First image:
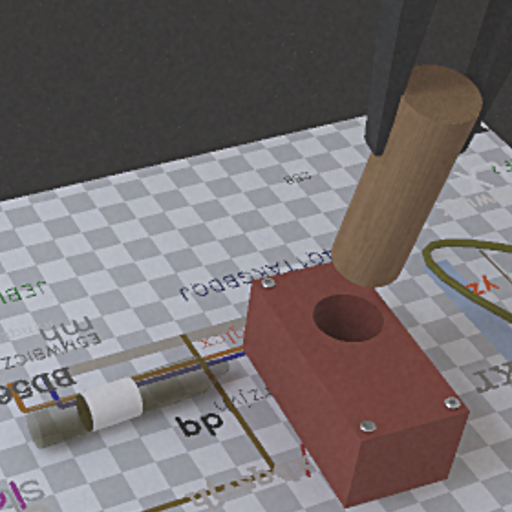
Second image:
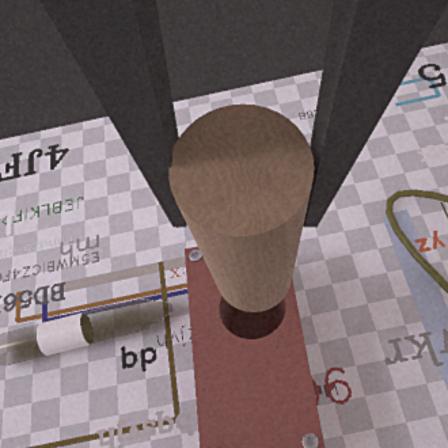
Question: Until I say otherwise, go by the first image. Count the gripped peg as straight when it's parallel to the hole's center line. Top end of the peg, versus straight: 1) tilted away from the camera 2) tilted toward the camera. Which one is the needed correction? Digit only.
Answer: 1

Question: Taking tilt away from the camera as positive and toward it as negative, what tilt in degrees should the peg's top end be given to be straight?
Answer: +8°

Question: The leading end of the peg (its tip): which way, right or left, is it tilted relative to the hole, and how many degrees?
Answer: Left, 8°

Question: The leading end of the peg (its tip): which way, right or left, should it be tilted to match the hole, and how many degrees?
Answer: Right, 8°

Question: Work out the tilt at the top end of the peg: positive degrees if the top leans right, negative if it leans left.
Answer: +8°

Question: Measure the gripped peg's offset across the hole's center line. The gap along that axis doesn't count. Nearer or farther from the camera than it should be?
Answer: farther

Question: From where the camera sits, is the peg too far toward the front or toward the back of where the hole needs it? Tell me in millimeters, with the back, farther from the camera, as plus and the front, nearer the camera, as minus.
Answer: +3 mm

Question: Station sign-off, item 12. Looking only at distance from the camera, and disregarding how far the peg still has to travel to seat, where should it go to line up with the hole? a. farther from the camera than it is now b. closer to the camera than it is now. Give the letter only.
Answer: b

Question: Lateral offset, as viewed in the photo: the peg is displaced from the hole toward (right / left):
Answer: Right

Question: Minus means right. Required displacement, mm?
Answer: 2 mm

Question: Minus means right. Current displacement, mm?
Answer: -2 mm
